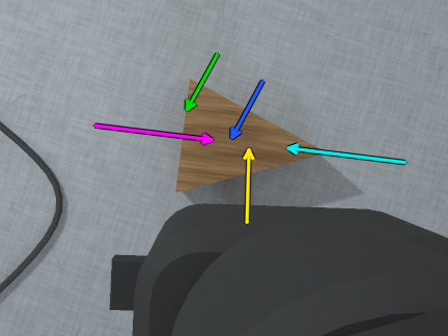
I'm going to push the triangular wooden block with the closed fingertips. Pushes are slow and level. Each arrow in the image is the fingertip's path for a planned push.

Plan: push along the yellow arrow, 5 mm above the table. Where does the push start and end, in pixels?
From [246, 222] to [249, 150]

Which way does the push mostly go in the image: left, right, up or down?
up

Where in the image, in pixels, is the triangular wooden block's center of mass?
[229, 141]

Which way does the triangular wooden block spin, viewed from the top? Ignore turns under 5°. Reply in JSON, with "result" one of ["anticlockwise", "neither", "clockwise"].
{"result": "anticlockwise"}
